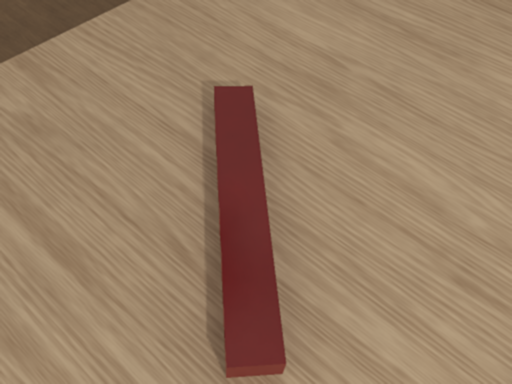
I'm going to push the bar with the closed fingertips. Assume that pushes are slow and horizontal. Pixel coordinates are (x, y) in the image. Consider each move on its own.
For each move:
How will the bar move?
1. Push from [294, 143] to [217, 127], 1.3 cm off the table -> It slides, and turns counterclockwise by about 15° (seen from above).
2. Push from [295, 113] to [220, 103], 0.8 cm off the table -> It slides, and turns counterclockwise by about 15° (seen from above).
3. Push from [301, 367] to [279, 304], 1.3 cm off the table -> It slides along with almost no turn.
